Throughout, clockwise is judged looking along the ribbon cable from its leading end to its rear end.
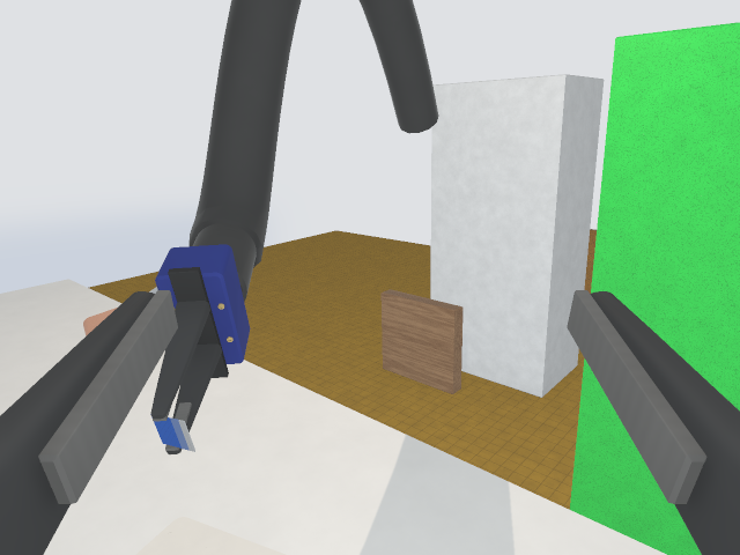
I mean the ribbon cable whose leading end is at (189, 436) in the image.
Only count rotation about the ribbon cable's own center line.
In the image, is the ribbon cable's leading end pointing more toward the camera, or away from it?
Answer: Toward
